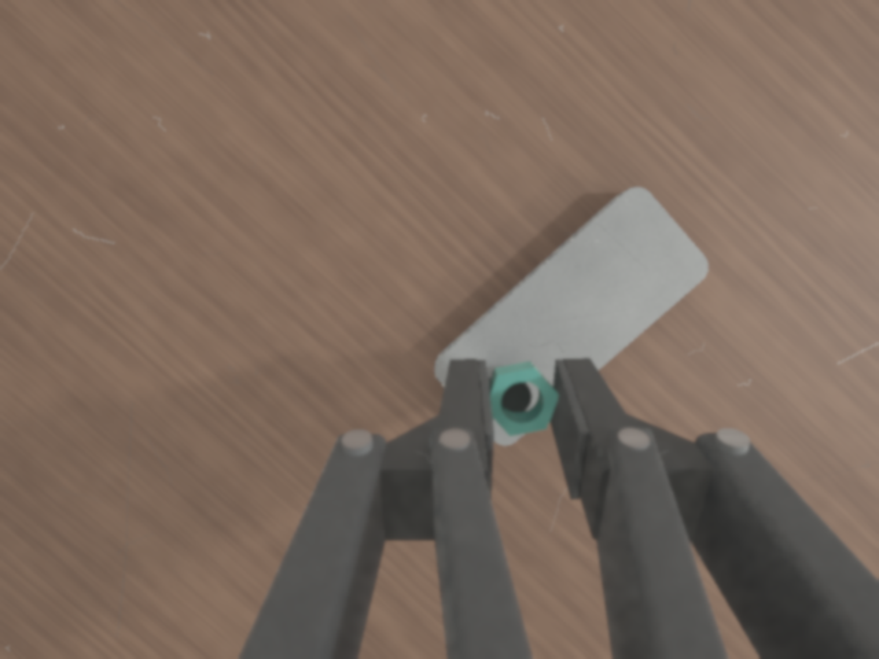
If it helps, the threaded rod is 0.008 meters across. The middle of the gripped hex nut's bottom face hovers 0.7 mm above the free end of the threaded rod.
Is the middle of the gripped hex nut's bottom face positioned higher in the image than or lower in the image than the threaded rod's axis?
Higher
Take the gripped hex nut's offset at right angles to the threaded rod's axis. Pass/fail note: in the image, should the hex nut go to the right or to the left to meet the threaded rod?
To the left
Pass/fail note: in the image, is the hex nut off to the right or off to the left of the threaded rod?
Off to the right
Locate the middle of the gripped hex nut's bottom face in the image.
[518, 393]
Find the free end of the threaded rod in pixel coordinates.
[514, 397]
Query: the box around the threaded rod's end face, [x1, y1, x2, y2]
[495, 379, 532, 415]
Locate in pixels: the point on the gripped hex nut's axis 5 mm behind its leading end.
[521, 400]
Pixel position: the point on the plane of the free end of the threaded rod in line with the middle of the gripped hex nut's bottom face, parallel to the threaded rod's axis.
[517, 392]
